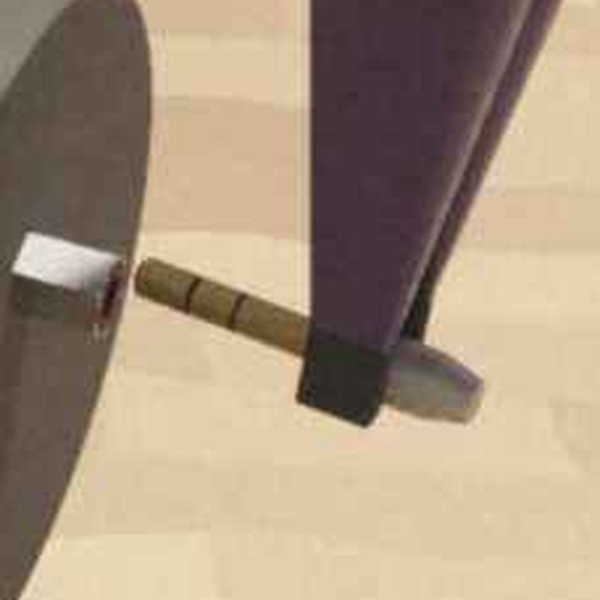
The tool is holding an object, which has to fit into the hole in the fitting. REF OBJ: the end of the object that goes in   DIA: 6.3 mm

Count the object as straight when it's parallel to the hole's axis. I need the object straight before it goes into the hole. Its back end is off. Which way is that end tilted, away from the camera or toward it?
Toward the camera.
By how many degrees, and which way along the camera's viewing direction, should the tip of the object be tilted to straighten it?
4° toward the camera
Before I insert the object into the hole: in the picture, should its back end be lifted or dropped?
Lifted
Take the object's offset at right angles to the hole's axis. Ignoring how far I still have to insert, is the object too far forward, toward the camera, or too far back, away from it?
It's too far forward.
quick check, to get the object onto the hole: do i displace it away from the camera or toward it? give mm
away from the camera, 2.7 mm
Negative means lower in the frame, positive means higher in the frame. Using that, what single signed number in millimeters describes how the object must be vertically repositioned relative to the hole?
-4.4 mm
